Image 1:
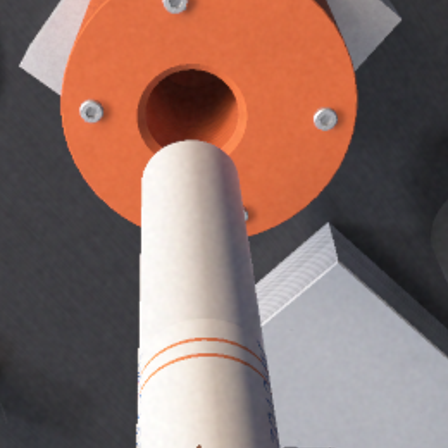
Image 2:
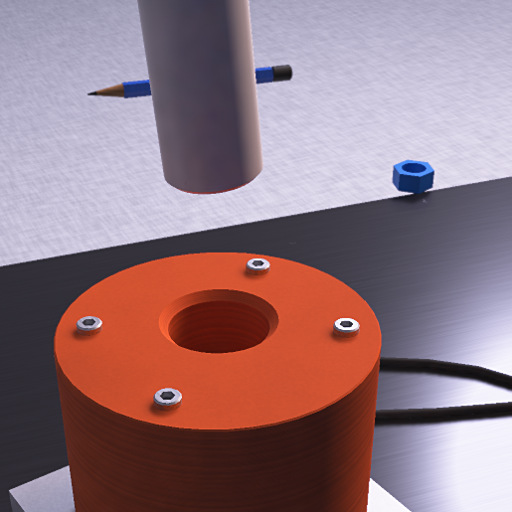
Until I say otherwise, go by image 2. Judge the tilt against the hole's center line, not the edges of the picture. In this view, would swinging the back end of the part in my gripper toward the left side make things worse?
Yes

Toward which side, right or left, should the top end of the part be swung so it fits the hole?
right
